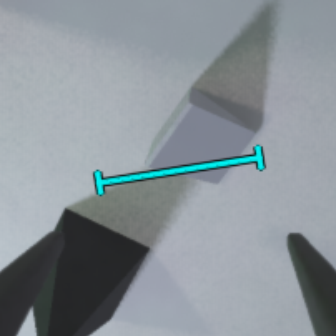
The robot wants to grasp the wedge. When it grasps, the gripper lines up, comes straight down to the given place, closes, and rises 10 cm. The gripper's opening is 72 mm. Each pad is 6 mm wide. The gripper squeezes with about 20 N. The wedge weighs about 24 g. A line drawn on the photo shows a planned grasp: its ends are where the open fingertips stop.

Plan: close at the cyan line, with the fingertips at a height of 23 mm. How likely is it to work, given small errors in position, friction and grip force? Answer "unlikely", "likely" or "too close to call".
unlikely
